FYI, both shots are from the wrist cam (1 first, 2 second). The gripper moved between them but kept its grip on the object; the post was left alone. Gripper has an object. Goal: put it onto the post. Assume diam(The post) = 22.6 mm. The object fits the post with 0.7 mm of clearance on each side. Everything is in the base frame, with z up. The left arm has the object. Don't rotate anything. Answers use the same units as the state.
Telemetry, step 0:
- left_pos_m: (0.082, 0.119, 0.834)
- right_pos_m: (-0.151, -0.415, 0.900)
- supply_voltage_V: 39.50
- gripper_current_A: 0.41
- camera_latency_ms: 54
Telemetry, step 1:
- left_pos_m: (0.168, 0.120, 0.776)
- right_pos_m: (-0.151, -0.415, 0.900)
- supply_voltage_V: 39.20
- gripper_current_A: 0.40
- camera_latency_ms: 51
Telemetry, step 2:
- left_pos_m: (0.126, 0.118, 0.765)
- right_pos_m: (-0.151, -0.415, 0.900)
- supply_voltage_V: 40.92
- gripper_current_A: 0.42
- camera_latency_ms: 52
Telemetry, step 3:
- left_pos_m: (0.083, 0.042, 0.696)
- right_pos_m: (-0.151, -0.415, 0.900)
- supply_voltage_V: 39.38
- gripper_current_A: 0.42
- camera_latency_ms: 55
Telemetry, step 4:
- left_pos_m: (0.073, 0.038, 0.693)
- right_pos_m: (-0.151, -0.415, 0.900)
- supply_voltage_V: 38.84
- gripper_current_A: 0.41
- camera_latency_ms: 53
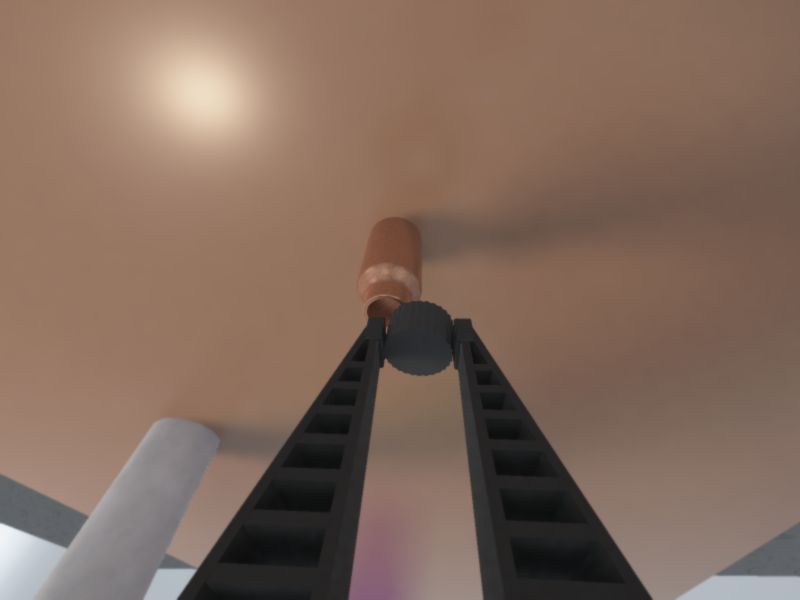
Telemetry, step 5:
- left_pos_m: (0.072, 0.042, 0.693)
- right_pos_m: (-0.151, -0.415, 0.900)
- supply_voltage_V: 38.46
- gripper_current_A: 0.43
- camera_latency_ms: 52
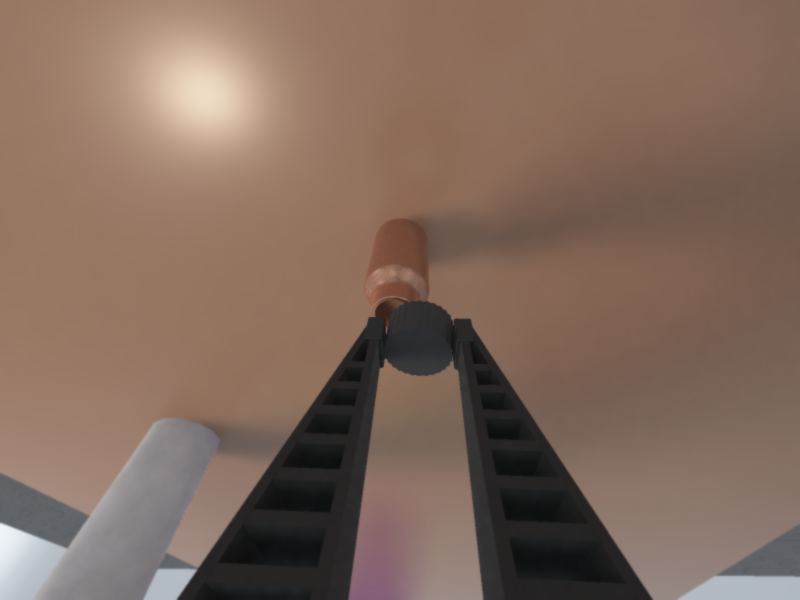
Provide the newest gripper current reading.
0.43 A

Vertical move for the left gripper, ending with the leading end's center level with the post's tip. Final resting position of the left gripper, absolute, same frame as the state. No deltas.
(0.072, 0.042, 0.686)

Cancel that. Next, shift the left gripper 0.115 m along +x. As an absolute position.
(0.187, 0.042, 0.693)
